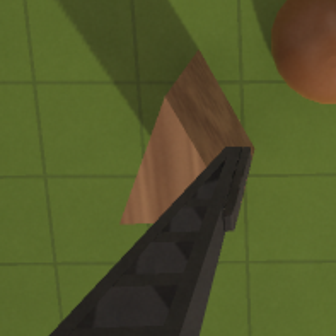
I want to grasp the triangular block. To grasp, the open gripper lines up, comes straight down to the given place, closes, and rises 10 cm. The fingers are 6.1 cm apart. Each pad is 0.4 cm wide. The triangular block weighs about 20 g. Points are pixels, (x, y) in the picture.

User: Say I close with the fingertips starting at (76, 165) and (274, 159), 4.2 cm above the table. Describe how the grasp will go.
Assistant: It's held firmly, and lifts cleanly.
